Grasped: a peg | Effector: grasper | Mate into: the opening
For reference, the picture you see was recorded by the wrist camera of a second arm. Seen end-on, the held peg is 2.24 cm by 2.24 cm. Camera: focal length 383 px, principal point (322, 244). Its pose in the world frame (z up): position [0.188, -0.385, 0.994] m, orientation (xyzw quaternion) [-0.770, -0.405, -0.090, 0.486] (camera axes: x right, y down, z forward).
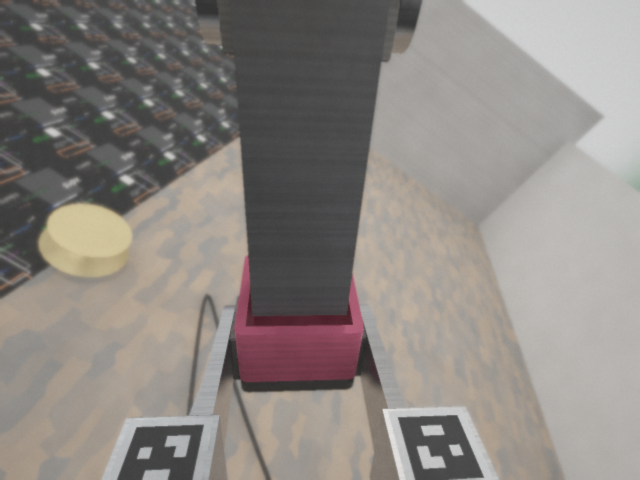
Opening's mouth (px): (298, 288)
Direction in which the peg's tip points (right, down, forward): [-0.06, 0.81, 0.59]
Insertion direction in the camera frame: [-0.06, 0.81, 0.59]
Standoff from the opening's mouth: 0.19 cm
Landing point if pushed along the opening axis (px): (298, 288)
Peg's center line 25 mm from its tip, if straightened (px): (301, 199)
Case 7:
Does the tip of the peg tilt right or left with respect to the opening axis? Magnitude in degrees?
0°
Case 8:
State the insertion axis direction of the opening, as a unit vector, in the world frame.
[0.38, 0.29, -0.88]
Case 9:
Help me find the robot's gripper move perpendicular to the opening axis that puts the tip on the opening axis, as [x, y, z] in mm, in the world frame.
[0.0, 0.0, 0.0]
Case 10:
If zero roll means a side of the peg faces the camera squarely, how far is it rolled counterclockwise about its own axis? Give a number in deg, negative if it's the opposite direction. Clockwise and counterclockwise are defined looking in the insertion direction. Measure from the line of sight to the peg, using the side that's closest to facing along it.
+2
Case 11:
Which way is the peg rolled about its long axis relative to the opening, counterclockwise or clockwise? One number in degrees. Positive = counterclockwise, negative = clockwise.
0
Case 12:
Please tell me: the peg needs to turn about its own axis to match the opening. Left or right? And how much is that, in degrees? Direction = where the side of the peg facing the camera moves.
0°
